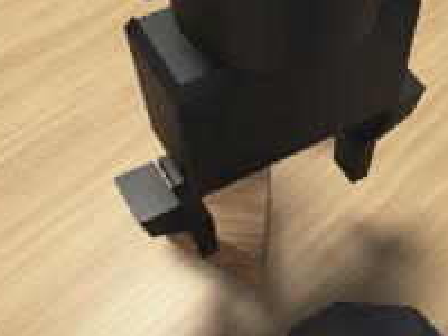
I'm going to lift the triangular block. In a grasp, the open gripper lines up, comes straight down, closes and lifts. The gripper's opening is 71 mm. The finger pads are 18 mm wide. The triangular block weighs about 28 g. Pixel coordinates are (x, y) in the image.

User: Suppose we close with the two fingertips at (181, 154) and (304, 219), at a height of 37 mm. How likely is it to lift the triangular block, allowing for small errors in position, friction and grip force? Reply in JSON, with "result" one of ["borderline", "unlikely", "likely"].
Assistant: {"result": "unlikely"}
